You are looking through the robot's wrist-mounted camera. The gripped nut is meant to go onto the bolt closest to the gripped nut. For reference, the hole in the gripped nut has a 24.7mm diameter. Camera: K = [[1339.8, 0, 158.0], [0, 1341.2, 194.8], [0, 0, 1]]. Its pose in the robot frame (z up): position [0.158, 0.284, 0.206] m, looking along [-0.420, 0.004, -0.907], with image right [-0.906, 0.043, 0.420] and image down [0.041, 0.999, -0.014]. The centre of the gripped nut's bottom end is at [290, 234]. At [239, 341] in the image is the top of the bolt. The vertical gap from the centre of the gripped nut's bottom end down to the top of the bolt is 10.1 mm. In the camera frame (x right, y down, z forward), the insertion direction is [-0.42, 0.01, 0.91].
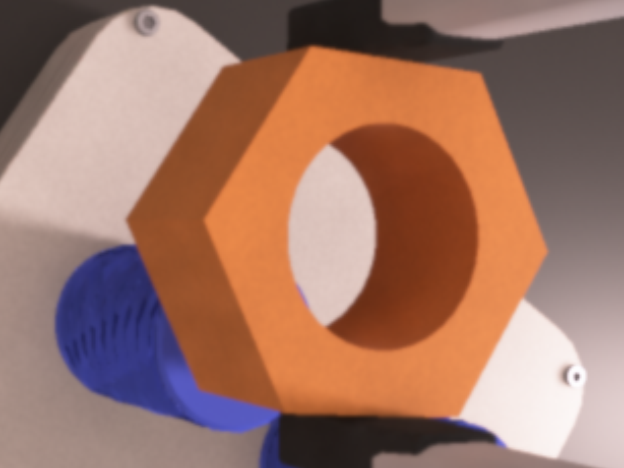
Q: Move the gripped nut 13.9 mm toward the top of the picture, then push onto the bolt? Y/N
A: No. That move goes the wrong way. Move the gripped nut 13.9 mm toward the bottom of the picture. Then guide it straight on.

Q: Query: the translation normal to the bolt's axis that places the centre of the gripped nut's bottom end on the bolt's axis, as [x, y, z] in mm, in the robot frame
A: [2.3, 13.7, 0.0]

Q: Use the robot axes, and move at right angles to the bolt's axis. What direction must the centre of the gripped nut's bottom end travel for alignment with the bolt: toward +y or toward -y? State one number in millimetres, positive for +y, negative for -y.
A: +13.7

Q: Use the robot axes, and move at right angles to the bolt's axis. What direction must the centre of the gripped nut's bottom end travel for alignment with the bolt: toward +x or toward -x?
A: +x
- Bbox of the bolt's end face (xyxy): [163, 257, 312, 426]
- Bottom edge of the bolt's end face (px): [231, 426]
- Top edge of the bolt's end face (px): [247, 257]
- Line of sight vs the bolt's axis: 29°
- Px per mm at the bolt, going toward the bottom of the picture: 7.8
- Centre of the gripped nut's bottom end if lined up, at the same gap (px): [279, 348]
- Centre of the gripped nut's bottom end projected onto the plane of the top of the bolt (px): [250, 233]
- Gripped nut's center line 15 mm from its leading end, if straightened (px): [359, 236]
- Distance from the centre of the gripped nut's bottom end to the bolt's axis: 13.9 mm
